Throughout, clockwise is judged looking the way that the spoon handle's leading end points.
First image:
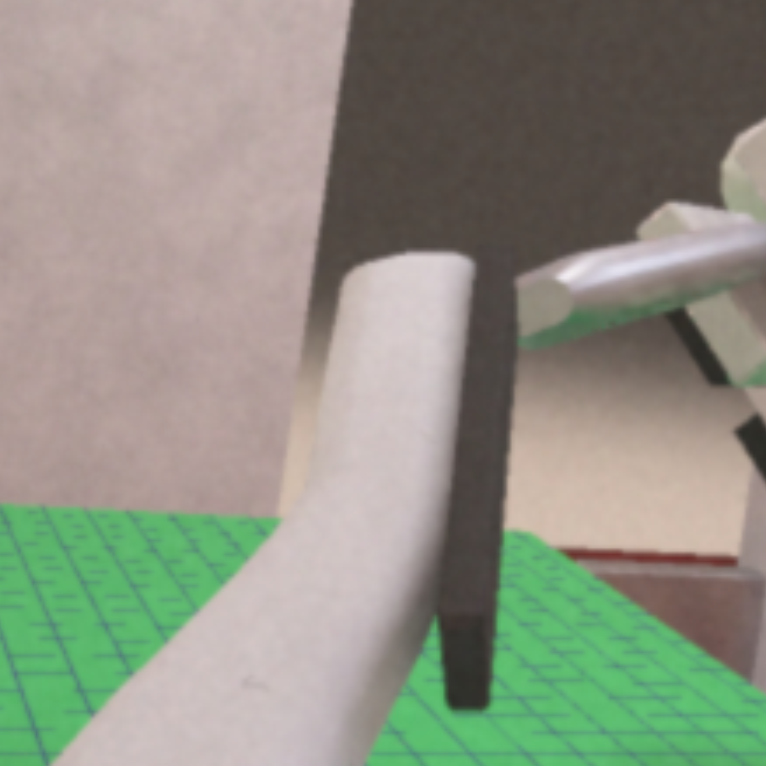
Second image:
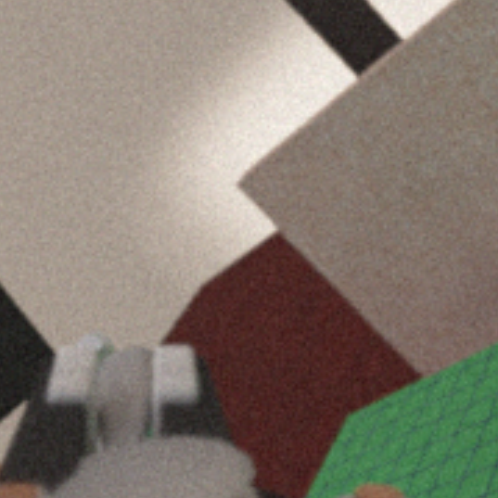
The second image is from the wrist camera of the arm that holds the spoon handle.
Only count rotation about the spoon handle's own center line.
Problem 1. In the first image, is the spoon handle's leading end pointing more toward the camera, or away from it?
Toward
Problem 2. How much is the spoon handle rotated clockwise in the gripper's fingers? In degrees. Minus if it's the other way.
-16
